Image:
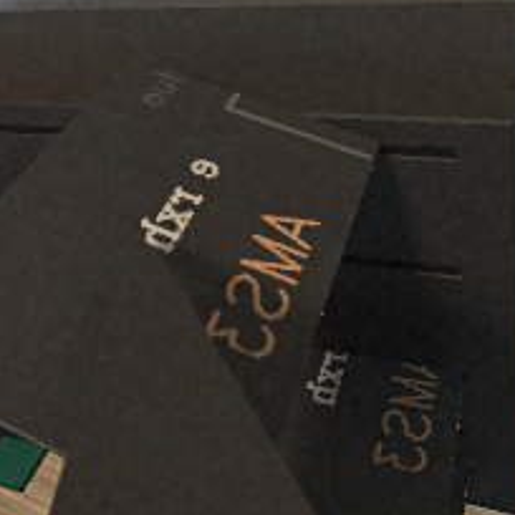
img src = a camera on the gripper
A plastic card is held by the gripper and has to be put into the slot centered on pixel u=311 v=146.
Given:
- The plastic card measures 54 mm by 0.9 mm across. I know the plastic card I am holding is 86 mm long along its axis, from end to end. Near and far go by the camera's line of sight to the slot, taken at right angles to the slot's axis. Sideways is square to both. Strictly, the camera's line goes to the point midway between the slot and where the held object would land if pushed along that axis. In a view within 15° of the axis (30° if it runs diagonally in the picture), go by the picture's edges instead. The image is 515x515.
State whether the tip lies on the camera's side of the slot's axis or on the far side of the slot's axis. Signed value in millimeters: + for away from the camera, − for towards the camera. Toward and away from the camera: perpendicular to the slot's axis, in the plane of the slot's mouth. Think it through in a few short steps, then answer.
Tip at (249, 98), slot at (311, 146)
Gap along the axis ≈ 1.1 mm
Pushed straight in, it lands at (251, 95)
Its miss has a component of 14.7 px towards the camera
Scale that way ≈ 4.08 px/mm
Offset = 14.7 / 4.08 = 3.6 mm
Answer: -3.6
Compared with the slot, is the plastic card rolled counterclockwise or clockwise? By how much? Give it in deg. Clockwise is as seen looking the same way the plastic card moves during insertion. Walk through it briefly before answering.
Across its tip, its midline runs from (136, 60) to (373, 140)
Matched to the slot, that would run from (138, 94) to (376, 103)
So it's rolled about 19° clockwise
Answer: 19 deg clockwise
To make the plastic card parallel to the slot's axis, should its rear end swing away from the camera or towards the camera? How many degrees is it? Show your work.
Tip at (249, 98)
50 mm back along its center line: (151, 254)
If it were straight, that would be at (154, 243)
The difference has a component of 10.7 px away from the camera
At about 4.66 px/mm, that's 10.7 / 4.66 = 2.3 mm
Its rear end leans asin(2.3 / 50) = 3° that way, so its tip points towards the camera
Answer: 3 deg towards
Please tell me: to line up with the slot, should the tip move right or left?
Right
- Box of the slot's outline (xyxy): [187, 135, 454, 159]
